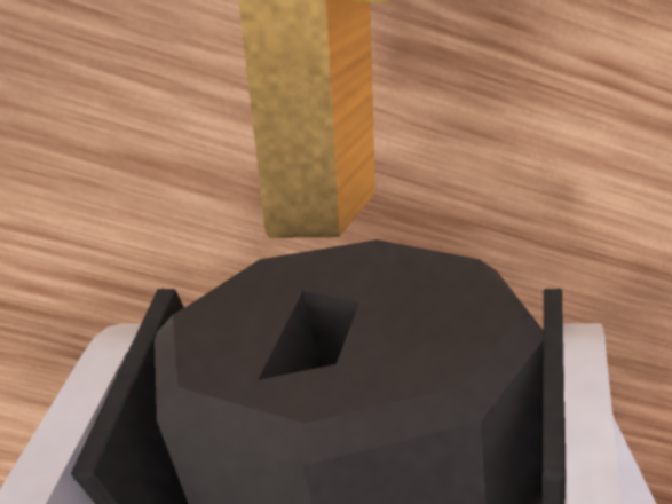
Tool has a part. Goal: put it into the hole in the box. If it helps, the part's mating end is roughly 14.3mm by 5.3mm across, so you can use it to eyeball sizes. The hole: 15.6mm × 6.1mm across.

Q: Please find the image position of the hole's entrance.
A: x=315, y=331

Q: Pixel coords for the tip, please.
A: x=328, y=211

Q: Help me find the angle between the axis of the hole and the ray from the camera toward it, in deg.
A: 60°

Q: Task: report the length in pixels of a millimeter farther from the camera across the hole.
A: 5.5

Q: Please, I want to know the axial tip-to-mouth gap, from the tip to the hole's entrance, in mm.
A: 10.6 mm

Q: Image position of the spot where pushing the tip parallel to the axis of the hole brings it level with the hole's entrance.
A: x=347, y=317

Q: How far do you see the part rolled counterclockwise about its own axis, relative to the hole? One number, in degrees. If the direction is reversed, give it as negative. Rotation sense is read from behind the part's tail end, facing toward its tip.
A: -6

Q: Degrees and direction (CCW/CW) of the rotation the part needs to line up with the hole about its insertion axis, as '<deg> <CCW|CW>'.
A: 6 CCW

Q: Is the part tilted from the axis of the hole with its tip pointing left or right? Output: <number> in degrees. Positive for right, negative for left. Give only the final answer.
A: -6

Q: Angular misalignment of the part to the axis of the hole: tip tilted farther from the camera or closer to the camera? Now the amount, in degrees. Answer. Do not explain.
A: 0°

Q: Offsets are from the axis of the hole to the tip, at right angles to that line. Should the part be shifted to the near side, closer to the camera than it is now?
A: Yes

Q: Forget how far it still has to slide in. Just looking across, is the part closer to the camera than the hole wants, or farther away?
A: farther away
